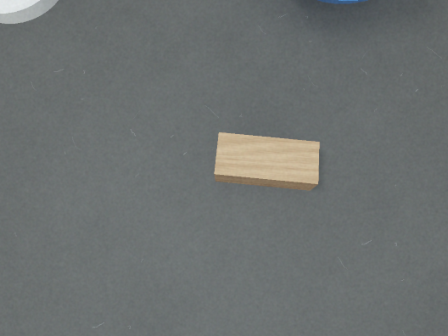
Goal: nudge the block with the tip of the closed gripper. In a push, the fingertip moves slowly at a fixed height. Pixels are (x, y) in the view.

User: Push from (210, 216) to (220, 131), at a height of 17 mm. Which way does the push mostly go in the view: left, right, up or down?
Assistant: up

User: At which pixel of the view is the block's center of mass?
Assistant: (265, 162)

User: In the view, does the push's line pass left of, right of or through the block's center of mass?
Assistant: Left of it

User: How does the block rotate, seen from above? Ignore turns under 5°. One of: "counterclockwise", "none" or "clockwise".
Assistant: clockwise
